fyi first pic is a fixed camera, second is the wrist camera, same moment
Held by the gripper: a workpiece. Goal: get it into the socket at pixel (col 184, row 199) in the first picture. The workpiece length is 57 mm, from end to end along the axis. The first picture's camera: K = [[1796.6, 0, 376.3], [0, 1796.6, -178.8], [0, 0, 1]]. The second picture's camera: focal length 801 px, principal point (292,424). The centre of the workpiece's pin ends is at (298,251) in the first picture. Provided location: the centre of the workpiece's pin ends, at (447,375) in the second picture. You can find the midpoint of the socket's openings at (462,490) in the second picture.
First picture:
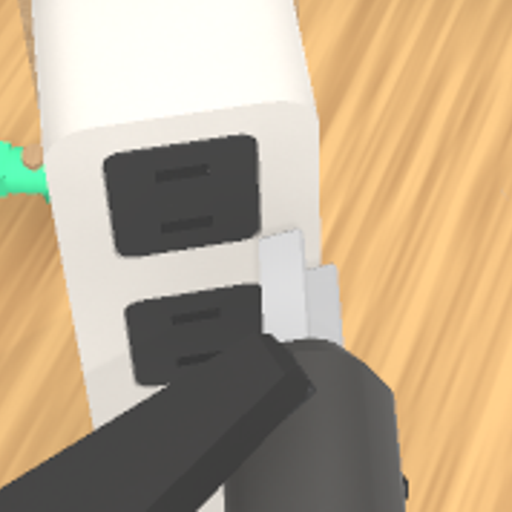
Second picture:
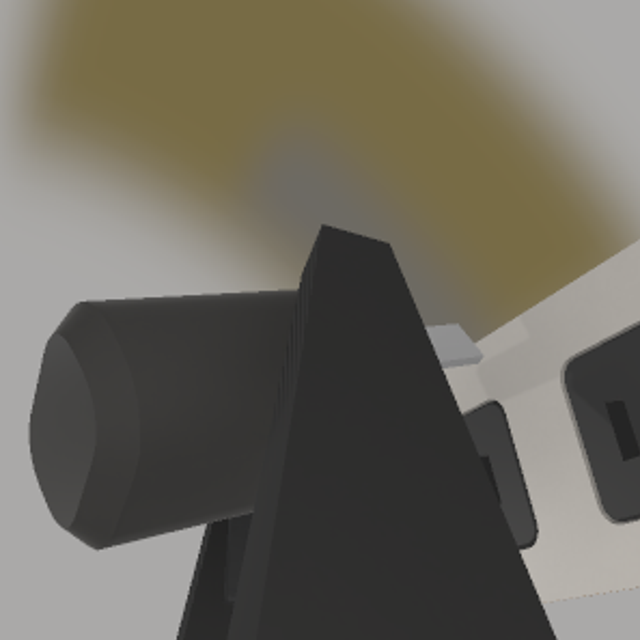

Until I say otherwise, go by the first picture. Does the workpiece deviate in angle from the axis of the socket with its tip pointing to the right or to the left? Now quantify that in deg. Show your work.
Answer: Tip at (298,251)
30 mm back along its center line: (312,459)
If it were straight, that would be at (335,446)
The difference has a component of 24.0 px to the left
At about 7.59 px/mm, that's 24.0 / 7.59 = 3.2 mm
Its back end leans asin(3.2 / 30) = 6° that way, so its tip points to the right
=> right, 6 degrees
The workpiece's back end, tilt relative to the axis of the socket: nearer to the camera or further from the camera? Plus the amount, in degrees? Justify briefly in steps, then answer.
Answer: If it were straight, the workpiece would be seen about 58° from end-on
It's seen about 64° from end-on
Its back end leans 64 - 58 = 6° further from the camera, so its tip points nearer to the camera
=> further, 6 degrees
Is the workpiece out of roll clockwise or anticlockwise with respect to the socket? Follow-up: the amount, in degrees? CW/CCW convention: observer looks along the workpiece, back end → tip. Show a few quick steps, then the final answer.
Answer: Across its tip, its midline runs from (278,256) to (318,246)
Matched to the socket, that would run from (276,253) to (320,250)
So it's rolled about 23° anticlockwise
=> anticlockwise, 23 degrees
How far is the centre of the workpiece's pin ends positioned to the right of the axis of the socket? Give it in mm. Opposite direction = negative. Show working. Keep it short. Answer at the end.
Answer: Tip at (298,251), socket at (184,199)
Gap along the axis ≈ 5.2 mm
Pushed straight in, it lands at (292,221)
Its miss has a component of 102.6 px to the right
Scale that way ≈ 7.04 px/mm
Offset = 102.6 / 7.04 = 14.6 mm
=> 14.6
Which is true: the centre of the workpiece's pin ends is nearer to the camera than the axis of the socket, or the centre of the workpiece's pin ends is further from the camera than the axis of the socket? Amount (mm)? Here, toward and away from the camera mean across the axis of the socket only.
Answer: further, 10.6 mm
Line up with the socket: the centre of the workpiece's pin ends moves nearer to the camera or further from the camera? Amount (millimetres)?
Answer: nearer, 10.6 mm
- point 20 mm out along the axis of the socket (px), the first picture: (202,325)
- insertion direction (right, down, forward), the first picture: [-0.19, -0.69, 0.70]
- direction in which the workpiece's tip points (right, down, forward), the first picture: [-0.09, -0.77, 0.63]
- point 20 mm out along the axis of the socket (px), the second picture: (350,507)
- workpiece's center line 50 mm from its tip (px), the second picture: (121,425)
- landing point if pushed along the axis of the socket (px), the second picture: (475,373)
